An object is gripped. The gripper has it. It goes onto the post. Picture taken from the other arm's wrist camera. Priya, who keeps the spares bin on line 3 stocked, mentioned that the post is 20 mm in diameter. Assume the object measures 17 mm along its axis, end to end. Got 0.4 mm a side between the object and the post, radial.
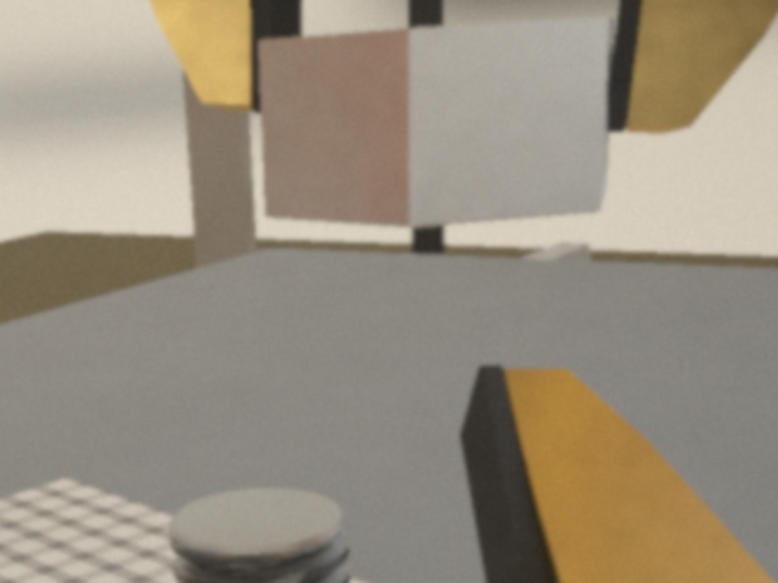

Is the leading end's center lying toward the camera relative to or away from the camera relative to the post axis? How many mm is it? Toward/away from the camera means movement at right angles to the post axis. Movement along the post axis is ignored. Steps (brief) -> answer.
Leading end at (439, 204), post at (257, 515)
Gap along the axis ≈ 31.2 mm
Pushed straight on, it lands at (442, 490)
Its miss has a component of 20.3 px away from the camera
Scale that way ≈ 3.14 px/mm
Offset = 20.3 / 3.14 = 6.5 mm
=> Away, 6.5 mm

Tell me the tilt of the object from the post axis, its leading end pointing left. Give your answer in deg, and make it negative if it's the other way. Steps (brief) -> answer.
Leading end at (439, 204)
10 mm back along its center line: (440, 103)
If it were straight, that would be at (438, 103)
The difference has a component of 1.8 px right
At about 10.19 px/mm, that's 1.8 / 10.19 = 0.2 mm
Its top leans asin(0.2 / 10) = 1° that way, so its leading end points left
=> +1

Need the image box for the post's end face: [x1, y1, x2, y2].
[173, 488, 341, 547]

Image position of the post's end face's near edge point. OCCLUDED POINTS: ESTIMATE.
(251, 547)

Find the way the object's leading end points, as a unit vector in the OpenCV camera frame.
[0.06, 0.95, 0.30]

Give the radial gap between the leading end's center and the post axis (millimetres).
21.1 mm
